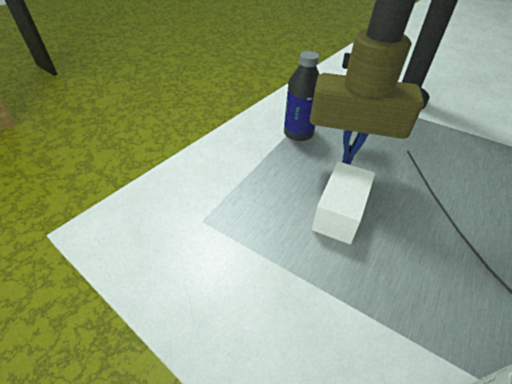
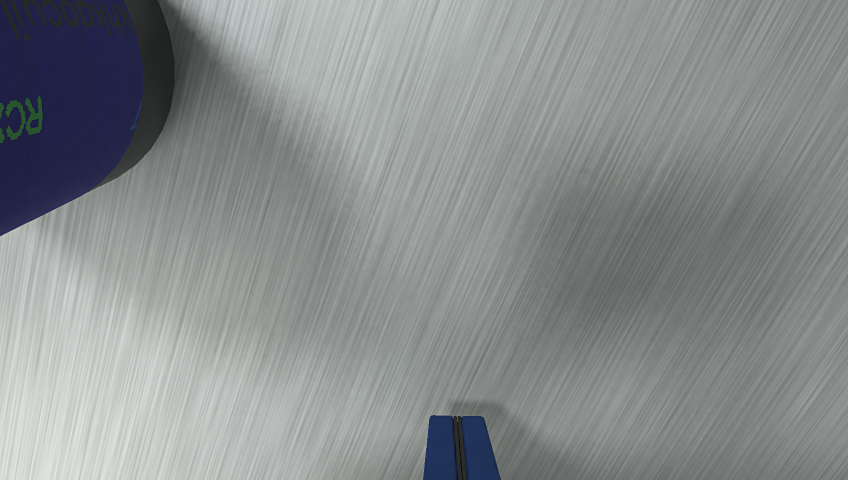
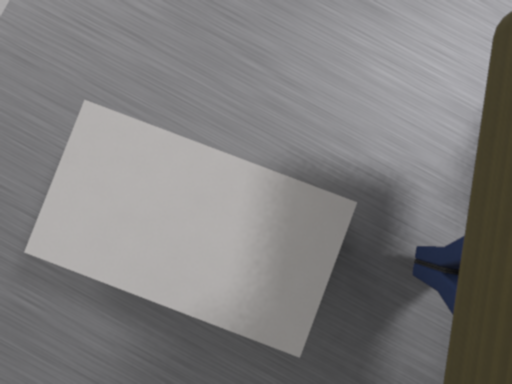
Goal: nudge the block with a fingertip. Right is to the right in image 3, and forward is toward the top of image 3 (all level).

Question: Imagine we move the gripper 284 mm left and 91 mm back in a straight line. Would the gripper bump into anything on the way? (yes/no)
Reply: yes
